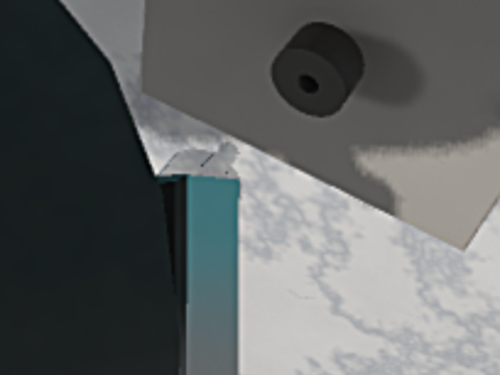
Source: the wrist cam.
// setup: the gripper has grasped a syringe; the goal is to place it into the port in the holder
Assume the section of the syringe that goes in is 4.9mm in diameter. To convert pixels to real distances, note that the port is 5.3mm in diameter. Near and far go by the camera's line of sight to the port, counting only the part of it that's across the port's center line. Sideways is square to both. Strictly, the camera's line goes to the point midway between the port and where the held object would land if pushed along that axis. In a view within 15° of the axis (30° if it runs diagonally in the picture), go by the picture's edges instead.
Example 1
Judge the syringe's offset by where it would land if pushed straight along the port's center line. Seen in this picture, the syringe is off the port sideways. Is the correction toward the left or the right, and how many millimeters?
Toward the right, 5 mm
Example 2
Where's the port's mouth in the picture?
(308, 84)
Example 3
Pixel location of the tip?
(229, 150)
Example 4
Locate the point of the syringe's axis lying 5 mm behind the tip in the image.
(219, 163)
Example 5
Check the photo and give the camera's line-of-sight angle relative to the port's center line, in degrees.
43.7
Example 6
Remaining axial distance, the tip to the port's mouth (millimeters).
28 mm
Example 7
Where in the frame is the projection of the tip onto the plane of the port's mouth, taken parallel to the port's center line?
(286, 78)
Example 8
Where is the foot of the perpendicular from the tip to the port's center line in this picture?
(253, 157)
